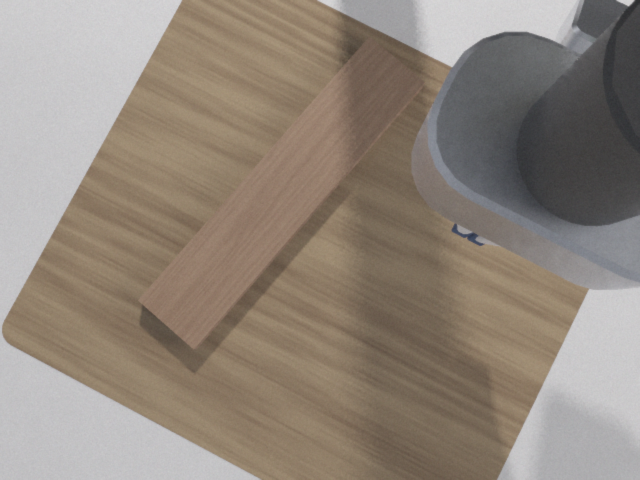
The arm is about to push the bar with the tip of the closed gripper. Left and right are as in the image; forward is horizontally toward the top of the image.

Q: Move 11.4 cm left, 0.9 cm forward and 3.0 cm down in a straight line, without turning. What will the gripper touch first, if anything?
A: Nothing
